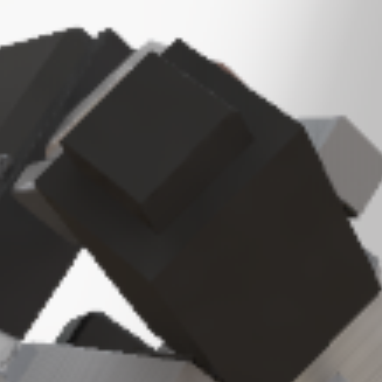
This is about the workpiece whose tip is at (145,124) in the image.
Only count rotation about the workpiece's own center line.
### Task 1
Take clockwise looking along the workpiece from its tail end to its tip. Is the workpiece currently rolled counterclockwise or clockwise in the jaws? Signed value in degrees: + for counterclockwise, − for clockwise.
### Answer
14
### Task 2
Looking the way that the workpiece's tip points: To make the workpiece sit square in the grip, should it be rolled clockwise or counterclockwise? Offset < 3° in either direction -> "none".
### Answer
Clockwise
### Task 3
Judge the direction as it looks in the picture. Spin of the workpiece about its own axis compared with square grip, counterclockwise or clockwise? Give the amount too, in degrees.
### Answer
Clockwise, 14°
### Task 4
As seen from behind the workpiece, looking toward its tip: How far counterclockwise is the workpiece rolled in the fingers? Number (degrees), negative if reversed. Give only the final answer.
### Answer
14
